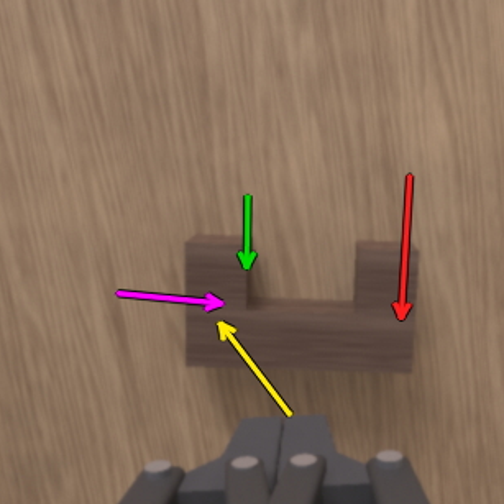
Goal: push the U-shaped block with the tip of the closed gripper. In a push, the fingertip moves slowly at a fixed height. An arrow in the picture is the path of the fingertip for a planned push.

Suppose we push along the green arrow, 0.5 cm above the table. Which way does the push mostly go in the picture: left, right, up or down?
down

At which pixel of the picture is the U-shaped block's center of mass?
(301, 311)

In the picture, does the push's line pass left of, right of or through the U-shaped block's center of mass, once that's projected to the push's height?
Left of it

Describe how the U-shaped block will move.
It slides, and turns counterclockwise by about 20° (seen from above).
